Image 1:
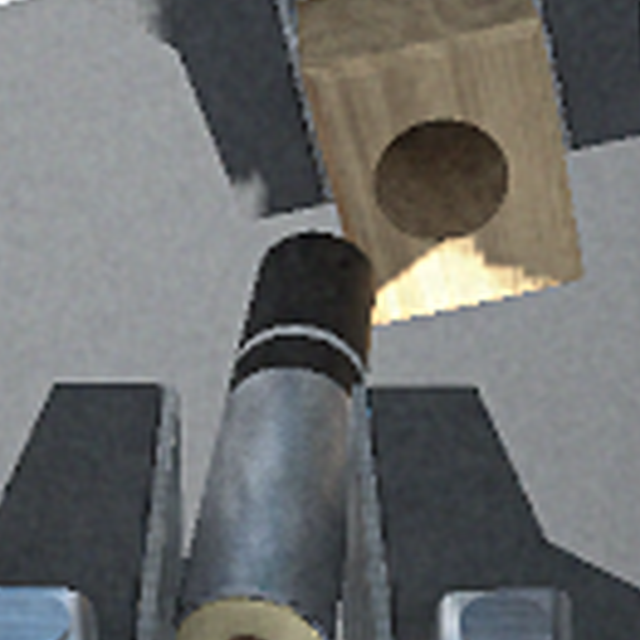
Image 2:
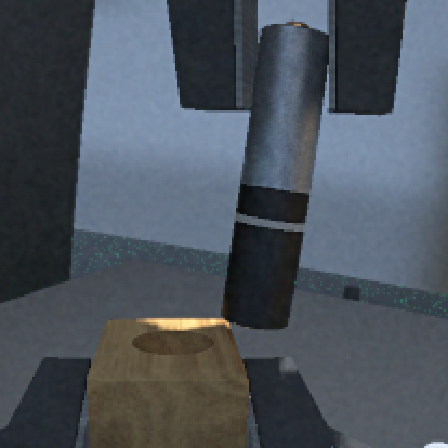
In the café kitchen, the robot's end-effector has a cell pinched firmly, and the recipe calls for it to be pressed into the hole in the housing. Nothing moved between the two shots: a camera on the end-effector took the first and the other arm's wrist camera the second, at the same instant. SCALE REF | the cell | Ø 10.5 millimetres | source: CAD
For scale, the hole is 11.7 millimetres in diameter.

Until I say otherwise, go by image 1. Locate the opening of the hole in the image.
[441, 181]

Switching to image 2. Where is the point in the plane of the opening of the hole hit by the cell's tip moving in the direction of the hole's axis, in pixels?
[253, 329]

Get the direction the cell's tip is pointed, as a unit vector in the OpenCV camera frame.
[-0.13, 0.97, 0.22]

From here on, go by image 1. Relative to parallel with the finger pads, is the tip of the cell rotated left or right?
Right

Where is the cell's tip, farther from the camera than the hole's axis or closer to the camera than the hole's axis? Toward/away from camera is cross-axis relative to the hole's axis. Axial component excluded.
Farther

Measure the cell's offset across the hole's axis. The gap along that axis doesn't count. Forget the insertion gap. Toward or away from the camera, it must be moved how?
Toward the camera

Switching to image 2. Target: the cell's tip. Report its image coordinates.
[253, 321]

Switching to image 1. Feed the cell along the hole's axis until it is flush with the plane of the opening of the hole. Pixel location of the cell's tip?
[316, 273]

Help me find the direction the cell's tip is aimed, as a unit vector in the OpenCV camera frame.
[0.12, -0.53, 0.84]

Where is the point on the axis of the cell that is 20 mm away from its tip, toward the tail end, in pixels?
[292, 420]

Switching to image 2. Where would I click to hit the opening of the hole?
[172, 342]

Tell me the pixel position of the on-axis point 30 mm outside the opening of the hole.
[173, 127]

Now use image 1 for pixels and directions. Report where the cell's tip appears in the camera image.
[317, 280]

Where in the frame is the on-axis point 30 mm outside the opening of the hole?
[489, 376]

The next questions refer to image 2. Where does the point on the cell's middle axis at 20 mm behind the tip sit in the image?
[274, 190]

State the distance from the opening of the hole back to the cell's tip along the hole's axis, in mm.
1.3

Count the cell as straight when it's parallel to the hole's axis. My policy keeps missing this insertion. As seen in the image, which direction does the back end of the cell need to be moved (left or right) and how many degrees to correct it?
Left, 7 degrees

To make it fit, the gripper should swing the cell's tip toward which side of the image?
Right
